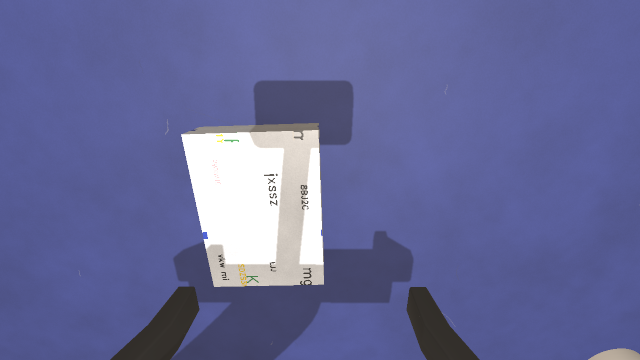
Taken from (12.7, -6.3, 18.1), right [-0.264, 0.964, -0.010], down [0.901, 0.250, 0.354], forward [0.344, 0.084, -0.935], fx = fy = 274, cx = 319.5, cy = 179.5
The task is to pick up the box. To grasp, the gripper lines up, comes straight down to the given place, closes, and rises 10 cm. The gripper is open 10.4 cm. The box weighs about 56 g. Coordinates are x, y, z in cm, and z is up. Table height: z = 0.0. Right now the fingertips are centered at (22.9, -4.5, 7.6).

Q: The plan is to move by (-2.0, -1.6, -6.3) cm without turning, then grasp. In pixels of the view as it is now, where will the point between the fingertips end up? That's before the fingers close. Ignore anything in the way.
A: (293, 201)

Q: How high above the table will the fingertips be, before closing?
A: 1.3 cm

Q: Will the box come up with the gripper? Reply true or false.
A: false

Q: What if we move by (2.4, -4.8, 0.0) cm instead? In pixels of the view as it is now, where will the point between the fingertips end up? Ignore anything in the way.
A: (199, 313)

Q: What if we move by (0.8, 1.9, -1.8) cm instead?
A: (332, 292)

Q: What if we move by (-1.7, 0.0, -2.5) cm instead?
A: (312, 242)

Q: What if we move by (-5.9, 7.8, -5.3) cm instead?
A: (451, 190)
